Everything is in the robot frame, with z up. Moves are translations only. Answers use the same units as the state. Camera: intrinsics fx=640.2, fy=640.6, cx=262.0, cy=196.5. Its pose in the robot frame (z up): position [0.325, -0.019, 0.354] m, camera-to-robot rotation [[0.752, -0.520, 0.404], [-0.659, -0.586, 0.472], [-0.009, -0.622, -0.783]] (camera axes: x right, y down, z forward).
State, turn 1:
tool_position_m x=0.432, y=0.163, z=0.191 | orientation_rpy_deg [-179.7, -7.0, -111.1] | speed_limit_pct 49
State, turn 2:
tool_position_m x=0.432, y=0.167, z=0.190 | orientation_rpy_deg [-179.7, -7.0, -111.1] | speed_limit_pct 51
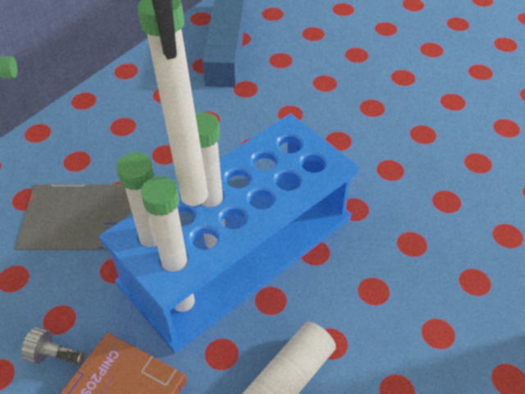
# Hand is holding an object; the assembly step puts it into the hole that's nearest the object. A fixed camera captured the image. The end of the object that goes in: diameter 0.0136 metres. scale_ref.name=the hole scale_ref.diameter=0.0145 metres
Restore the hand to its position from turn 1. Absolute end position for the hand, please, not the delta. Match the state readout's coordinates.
x=0.432, y=0.163, z=0.191
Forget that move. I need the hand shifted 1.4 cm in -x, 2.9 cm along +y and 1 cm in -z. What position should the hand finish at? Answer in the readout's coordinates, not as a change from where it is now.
x=0.418, y=0.196, z=0.180
